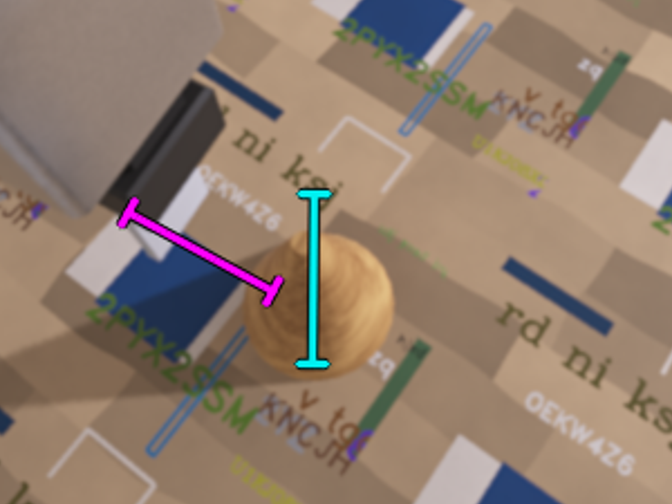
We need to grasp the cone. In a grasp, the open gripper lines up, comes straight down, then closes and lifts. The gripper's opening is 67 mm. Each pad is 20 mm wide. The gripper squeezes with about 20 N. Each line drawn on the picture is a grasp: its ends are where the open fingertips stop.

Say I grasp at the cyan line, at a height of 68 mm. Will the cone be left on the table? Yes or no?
No
